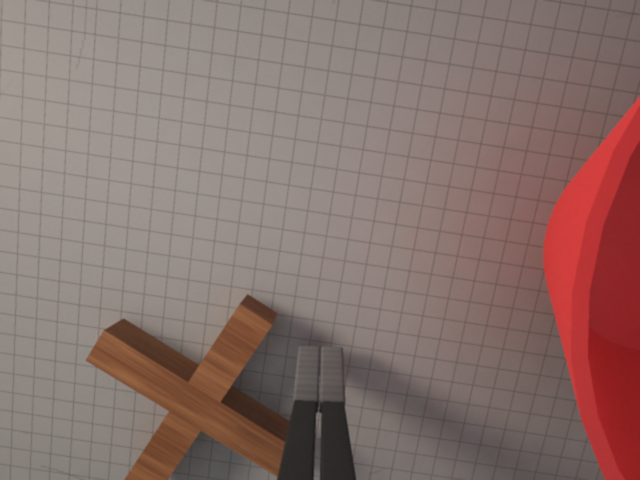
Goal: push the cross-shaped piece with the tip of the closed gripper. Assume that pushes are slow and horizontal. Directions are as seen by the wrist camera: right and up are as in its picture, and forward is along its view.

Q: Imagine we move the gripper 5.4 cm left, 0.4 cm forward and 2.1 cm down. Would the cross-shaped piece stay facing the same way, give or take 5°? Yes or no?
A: Yes

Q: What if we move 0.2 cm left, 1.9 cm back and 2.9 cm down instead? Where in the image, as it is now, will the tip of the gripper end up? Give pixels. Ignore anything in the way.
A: (315, 453)
